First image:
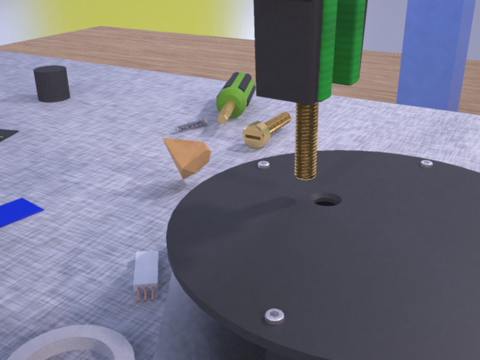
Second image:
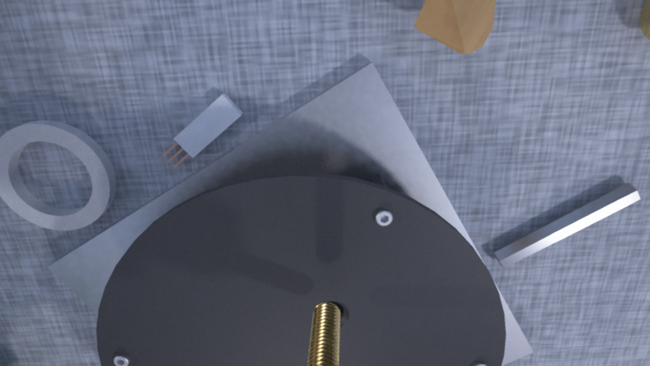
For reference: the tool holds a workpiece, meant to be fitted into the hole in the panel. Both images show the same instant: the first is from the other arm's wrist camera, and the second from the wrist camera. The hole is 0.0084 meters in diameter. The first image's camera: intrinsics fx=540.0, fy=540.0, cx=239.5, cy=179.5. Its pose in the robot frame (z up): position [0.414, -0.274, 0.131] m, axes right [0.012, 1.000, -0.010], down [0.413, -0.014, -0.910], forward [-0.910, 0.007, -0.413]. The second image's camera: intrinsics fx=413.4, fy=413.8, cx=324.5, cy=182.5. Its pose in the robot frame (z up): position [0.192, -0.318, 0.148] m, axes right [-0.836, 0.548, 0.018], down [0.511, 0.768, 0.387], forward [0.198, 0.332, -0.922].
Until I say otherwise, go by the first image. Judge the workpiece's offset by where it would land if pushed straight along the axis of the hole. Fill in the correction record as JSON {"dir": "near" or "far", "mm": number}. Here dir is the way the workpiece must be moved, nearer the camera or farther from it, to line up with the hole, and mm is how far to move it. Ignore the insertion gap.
{"dir": "near", "mm": 2}
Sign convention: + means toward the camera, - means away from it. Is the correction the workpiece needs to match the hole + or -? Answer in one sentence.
The correction is +.
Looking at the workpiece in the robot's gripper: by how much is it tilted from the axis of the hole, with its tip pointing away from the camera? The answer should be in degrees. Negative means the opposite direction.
+4.3
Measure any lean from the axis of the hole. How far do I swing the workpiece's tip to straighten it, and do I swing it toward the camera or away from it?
4.3°, toward the camera
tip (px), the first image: x=305, y=176
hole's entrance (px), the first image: x=325, y=199
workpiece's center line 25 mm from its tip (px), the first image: x=307, y=111
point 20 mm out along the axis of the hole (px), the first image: x=329, y=147
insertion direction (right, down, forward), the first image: [0.01, 0.91, 0.41]
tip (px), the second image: x=326, y=312
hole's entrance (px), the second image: x=331, y=315
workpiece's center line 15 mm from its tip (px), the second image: x=324, y=352
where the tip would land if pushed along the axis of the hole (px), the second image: x=326, y=294
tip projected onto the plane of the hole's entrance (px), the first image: x=304, y=195
